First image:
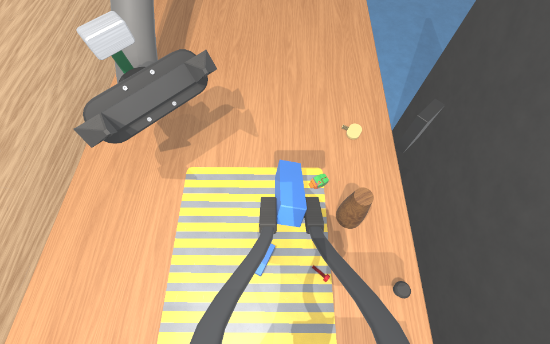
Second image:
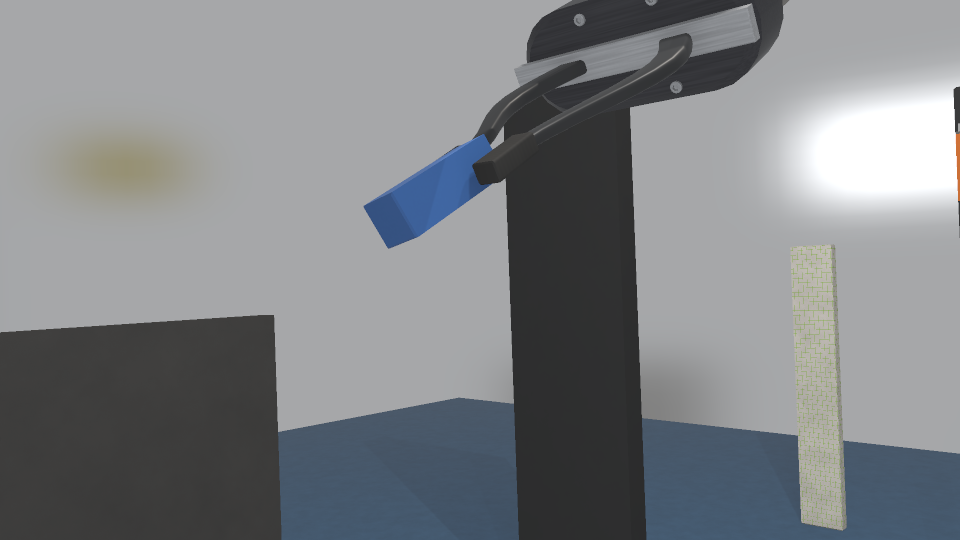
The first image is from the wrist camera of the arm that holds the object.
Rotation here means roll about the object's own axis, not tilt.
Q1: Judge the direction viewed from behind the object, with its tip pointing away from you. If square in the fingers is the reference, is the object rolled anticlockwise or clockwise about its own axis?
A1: clockwise

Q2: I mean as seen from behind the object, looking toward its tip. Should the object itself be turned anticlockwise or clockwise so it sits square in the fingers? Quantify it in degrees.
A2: 12 deg anticlockwise

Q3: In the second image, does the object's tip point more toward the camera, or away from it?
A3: toward
